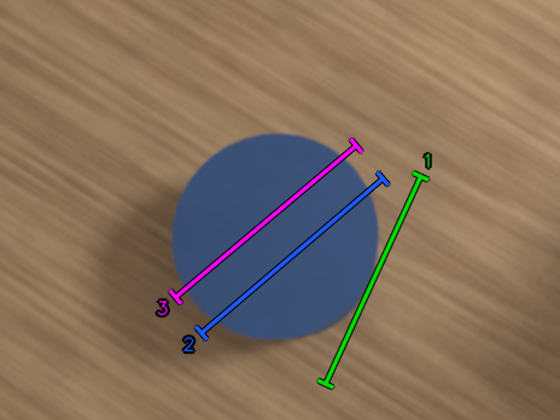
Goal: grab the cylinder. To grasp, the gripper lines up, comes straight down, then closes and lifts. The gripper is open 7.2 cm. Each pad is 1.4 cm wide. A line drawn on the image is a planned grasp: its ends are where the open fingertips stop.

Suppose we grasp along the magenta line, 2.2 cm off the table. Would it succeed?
Yes
